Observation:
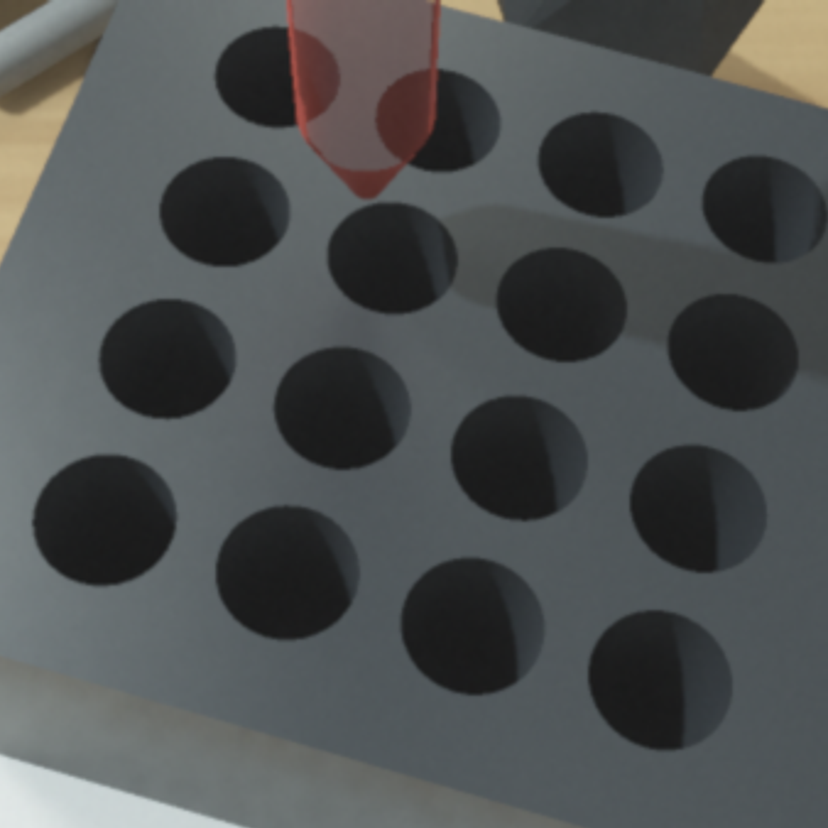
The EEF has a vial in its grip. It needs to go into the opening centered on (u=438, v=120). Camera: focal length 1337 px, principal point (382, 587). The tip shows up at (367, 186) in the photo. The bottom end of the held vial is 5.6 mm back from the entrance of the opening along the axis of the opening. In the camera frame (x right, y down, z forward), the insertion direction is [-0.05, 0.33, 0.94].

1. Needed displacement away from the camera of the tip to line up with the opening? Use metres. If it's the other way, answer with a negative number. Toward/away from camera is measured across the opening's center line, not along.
0.0115
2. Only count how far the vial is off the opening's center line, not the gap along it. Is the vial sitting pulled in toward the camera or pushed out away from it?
Pulled in toward the camera, 11.5 mm.
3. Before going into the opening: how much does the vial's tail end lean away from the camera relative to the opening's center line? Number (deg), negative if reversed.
-2
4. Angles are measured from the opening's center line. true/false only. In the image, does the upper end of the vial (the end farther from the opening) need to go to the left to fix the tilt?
false
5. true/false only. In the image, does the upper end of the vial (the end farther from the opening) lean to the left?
true
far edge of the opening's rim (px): (443, 69)
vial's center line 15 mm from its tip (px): (364, 50)
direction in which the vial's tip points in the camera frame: [0.00, 0.31, 0.95]
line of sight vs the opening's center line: 39 deg
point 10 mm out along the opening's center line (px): (450, 33)
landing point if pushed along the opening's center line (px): (364, 229)
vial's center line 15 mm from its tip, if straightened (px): (376, 46)
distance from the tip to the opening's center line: 0.0125 m
